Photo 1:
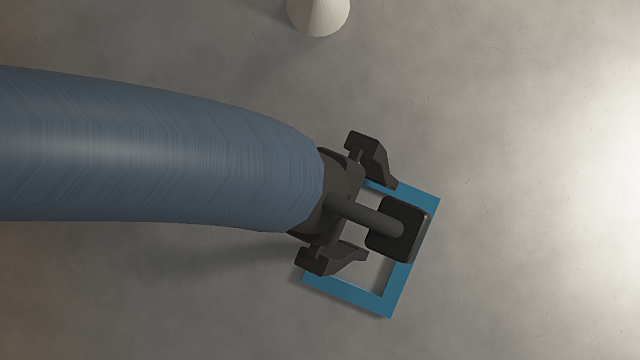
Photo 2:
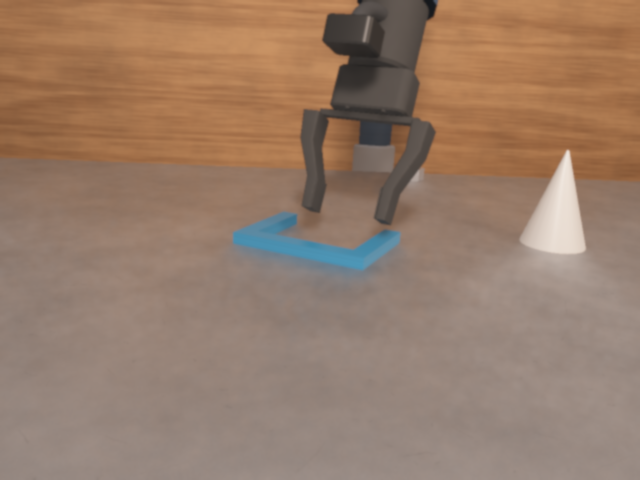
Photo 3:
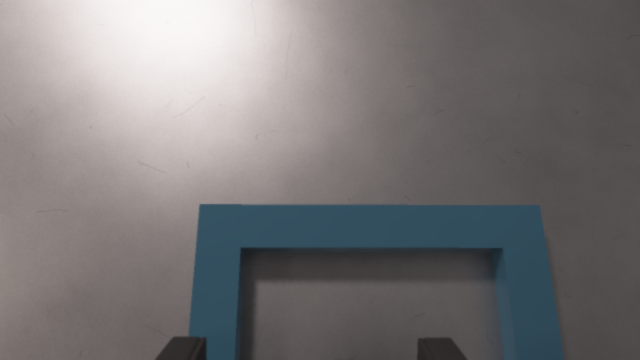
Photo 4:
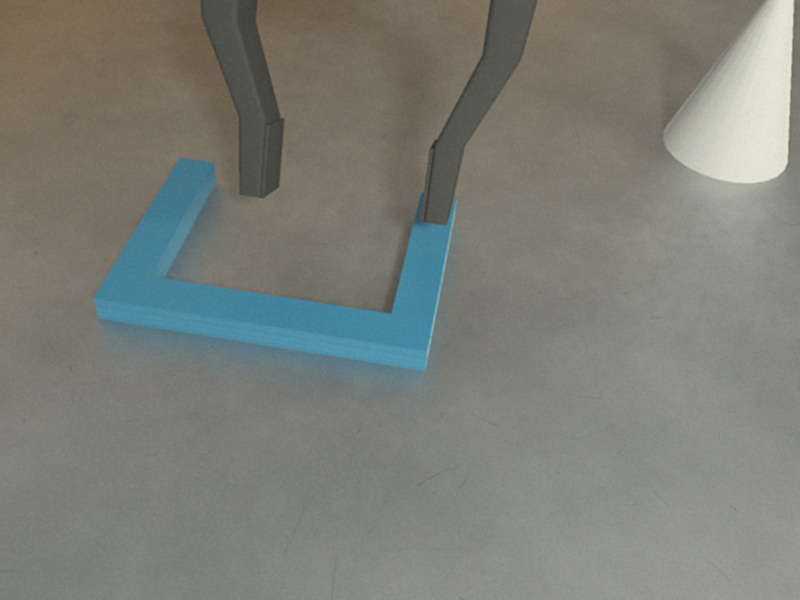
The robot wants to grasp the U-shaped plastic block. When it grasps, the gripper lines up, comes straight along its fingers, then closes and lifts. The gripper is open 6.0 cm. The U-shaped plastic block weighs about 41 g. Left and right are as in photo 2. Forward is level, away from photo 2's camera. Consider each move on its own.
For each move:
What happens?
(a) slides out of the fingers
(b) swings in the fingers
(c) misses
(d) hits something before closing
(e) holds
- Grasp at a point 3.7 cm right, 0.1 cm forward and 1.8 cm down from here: e
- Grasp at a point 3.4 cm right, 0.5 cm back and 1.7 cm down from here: e
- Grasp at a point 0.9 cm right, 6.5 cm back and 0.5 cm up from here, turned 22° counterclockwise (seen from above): c
